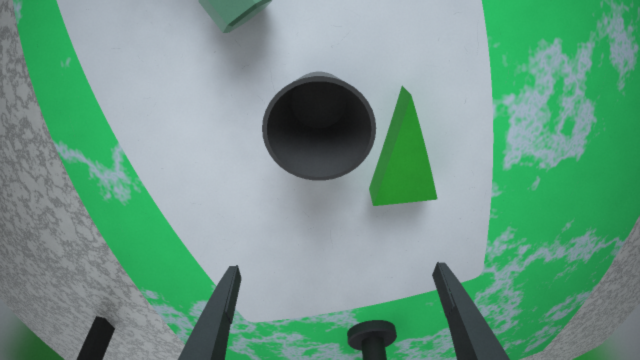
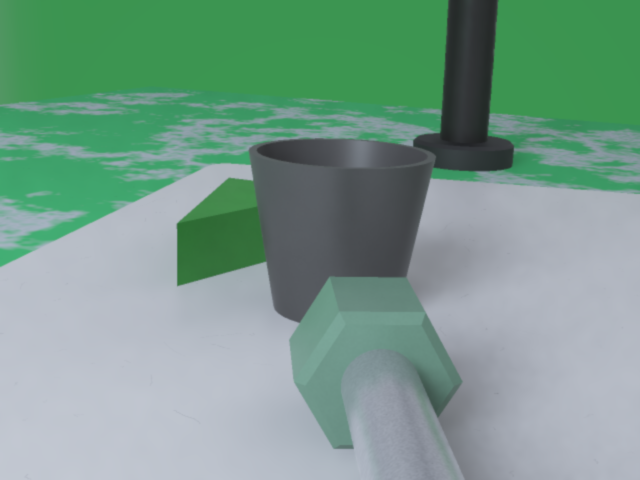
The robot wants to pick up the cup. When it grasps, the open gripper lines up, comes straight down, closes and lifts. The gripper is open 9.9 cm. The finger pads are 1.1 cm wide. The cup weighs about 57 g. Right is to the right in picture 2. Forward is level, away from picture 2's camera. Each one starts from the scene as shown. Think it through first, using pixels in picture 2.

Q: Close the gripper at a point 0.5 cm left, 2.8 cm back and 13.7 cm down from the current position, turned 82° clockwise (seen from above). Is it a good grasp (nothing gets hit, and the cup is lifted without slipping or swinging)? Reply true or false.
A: Open fingertips: (300, 255) and (375, 208)
Their height above the table: 3.6 cm
Way in: clear.
The fingers overlap it by 3.5 cm from their tips.
Width at the pads: 7.9 cm
Once gripped, the pads press on it head-on.
Weight: about 57 g
Center of mass: (338, 237), 0.4 cm horizontally from the middle of where it's gripped
The pads can hold that.
Answer: true

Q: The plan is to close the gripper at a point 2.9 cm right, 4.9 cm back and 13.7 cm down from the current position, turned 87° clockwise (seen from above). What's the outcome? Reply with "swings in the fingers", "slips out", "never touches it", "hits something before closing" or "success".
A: Open fingertips: (376, 271) and (457, 220)
Their height above the table: 3.6 cm
Way in: clear.
The fingers overlap it by 3.5 cm from their tips.
They meet a corner or a slope.
That's too steep for friction to hold.
Answer: slips out

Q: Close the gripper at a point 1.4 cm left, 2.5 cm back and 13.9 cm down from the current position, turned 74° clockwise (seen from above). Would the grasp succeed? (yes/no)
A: Open fingertips: (294, 259) and (342, 208)
Their height above the table: 3.4 cm
Way in: clear.
The fingers overlap it by 3.7 cm from their tips.
Width at the pads: 7.8 cm
Once gripped, the pads press on it head-on.
Weight: about 57 g
Center of mass: (338, 237), 0.9 cm horizontally from the middle of where it's gripped
The pads can hold that.
Answer: yes

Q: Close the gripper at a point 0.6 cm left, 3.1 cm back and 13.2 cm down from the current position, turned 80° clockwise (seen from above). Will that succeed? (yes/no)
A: Open fingertips: (301, 246) and (369, 199)
Their height above the table: 4.1 cm
Way in: clear.
The fingers overlap it by 3.0 cm from their tips.
Width at the pads: 7.9 cm
Once gripped, the pads press on it about 10° from head-on.
Weight: about 57 g
Center of mass: (338, 237), 0.3 cm horizontally from the middle of where it's gripped
The pads can hold that.
Answer: yes

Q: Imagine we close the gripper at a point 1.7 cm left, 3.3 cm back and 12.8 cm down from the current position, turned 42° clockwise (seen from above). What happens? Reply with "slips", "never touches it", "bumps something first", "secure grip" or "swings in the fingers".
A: Open fingertips: (282, 189) and (355, 239)
Their height above the table: 4.5 cm
Way in: clear.
The fingers overlap it by 2.6 cm from their tips.
Width at the pads: 7.9 cm
Once gripped, the pads press on it about 10° from head-on.
Weight: about 57 g
Center of mass: (338, 237), 1.1 cm horizontally from the middle of where it's gripped
The pads can hold that.
Answer: secure grip
